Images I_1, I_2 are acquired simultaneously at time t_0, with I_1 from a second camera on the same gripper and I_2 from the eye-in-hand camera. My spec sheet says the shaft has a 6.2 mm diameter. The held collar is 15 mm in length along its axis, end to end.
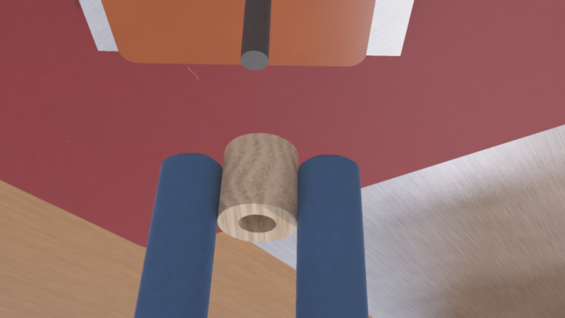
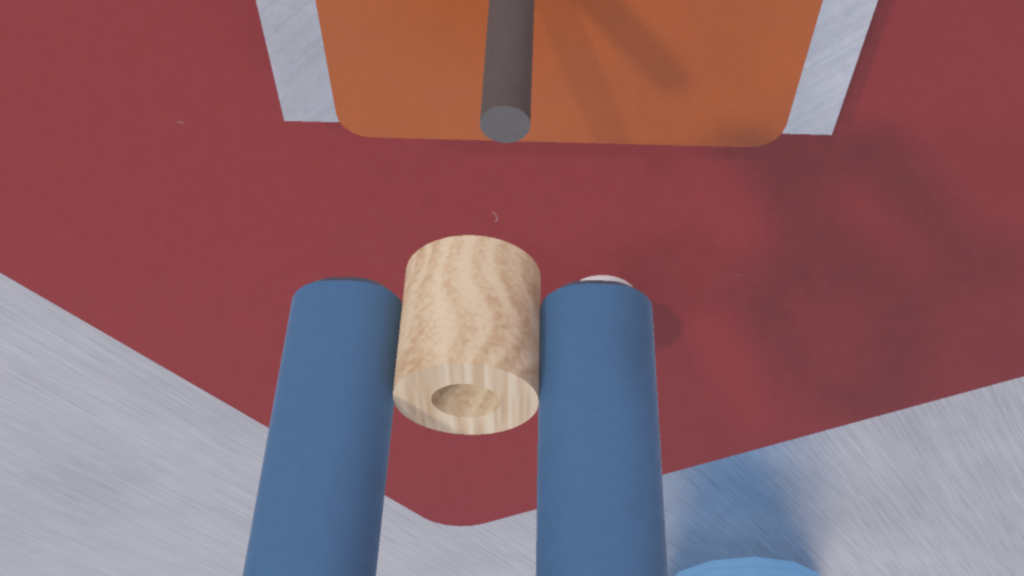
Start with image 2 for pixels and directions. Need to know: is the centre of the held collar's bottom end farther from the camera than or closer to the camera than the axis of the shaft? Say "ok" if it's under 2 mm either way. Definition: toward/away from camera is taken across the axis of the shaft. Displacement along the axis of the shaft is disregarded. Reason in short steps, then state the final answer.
Image 2: leading end at (473, 274), shaft at (505, 124)
Image 1: leading end at (261, 154), shaft at (254, 60)
Let g be the gap along the axis, d the offset away from image 2's camera, and s the offset to the right in image 2
s ≈ -2.5 mm
In image 2 it looks 16.1 mm out along the axis: 0.7 g + 0.72 d + 0.01 s = 16.1
In image 1 it looks 18.0 mm out along the axis: 0.74 g - 0.68 d + 0.02 s = 18.0
Solving: g = 23.8 mm, d = -0.7 mm
Answer: ok
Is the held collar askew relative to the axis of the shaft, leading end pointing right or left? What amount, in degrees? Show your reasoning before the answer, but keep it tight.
Leading end at (473, 274)
10 mm back along its center line: (468, 353)
If it were straight, that would be at (467, 351)
The difference has a component of 0.8 px right
At about 9.8 px/mm, that's 0.8 / 9.8 = 0.1 mm
Its rear end leans asin(0.1 / 10) = 1° that way, so its leading end points left
Answer: Left, 1°
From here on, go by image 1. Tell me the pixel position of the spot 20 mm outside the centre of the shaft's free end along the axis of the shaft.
(249, 135)
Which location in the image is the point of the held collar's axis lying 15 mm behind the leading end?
(257, 221)
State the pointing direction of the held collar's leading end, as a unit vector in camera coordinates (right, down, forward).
[0.03, -0.82, 0.57]
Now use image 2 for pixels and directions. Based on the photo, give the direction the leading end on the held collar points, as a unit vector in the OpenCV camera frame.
[0.03, -0.82, 0.57]
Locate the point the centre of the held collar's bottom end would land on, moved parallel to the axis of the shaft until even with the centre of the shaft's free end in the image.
(484, 119)
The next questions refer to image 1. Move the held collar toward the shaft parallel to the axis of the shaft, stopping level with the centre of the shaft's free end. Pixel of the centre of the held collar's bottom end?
(266, 63)
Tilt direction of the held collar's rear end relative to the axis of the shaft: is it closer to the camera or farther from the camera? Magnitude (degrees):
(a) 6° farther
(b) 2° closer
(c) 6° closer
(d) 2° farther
b
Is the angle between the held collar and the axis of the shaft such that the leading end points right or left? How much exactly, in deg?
0°
